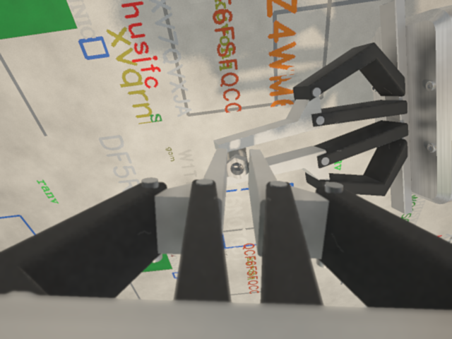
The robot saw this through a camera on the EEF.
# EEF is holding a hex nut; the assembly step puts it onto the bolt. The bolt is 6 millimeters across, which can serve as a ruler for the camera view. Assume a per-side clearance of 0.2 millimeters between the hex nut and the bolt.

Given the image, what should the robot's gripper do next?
Swing the hex nut's back end 6° right and 6° toward the camera, pivoting on its leading end. Move the hex nut 1 mm left and 4 mm away from the camera. Then push it straight on.

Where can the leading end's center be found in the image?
(238, 164)

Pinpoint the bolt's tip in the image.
(235, 171)

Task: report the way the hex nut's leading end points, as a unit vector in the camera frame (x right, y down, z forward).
[0.14, -0.39, 0.91]

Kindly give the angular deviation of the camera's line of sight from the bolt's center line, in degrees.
17°

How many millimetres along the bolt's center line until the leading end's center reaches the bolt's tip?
2 mm

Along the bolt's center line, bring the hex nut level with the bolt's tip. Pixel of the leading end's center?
(238, 163)
